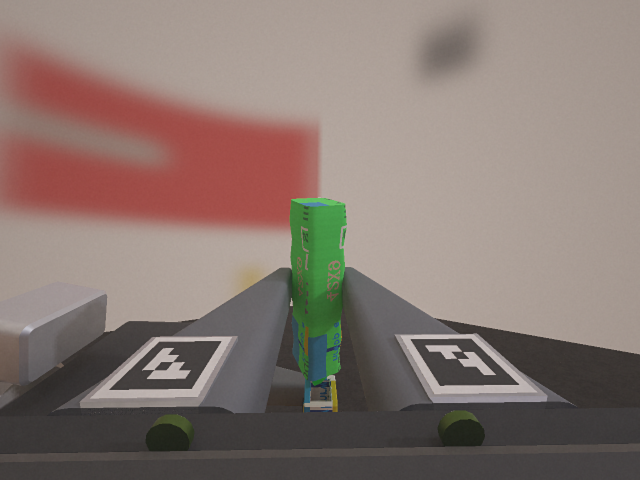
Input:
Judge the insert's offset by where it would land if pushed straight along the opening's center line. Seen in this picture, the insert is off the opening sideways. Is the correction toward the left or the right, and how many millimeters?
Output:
Toward the right, 2.3 mm

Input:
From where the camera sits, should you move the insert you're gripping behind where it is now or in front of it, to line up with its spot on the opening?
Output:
In front

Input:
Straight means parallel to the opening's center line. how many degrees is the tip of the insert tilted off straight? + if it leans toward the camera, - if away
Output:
-6°

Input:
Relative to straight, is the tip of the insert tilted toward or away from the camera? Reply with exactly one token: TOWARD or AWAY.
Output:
AWAY

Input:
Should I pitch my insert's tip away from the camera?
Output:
No.

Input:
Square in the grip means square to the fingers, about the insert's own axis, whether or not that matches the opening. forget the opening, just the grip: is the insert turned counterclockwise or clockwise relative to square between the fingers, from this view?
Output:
counterclockwise

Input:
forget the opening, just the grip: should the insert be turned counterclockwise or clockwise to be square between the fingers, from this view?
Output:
clockwise

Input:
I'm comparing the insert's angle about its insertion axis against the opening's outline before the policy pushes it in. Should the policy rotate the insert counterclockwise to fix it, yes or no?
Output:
No.
